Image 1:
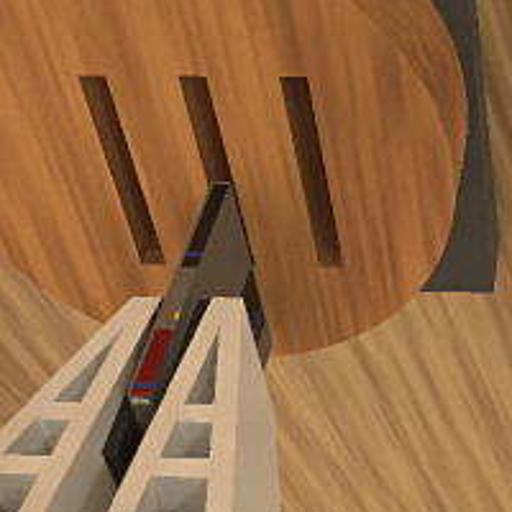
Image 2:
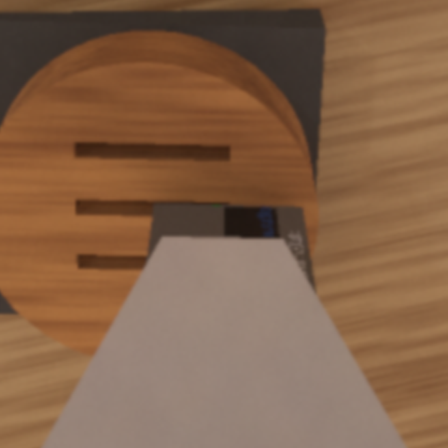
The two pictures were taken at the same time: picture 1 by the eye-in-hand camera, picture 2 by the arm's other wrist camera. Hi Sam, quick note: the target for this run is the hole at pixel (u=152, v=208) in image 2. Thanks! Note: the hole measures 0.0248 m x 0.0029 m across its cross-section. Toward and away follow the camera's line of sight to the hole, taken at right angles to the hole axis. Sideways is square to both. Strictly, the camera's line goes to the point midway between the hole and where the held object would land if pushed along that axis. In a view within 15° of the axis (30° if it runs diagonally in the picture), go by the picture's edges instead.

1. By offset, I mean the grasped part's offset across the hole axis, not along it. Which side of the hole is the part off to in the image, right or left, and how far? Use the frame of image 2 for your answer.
Right, 12 mm
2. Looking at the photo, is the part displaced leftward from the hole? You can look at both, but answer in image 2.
No
